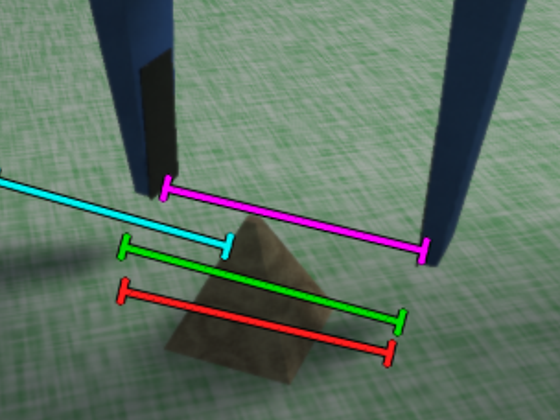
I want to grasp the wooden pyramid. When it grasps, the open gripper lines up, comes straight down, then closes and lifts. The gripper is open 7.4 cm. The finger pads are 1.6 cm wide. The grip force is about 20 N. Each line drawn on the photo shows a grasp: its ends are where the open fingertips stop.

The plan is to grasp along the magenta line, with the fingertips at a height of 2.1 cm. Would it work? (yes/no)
no
